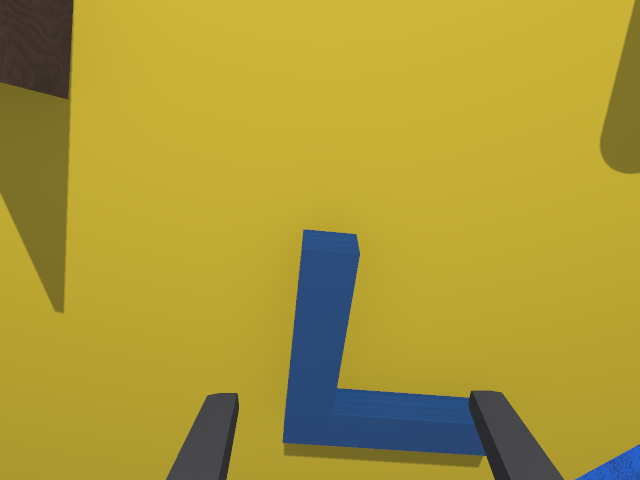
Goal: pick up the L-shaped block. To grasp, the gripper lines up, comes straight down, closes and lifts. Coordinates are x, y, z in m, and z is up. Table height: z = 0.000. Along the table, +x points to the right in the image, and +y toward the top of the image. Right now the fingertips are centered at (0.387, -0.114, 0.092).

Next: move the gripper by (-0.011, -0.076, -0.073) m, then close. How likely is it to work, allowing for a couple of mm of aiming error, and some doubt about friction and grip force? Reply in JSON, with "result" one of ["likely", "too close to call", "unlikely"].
{"result": "too close to call"}
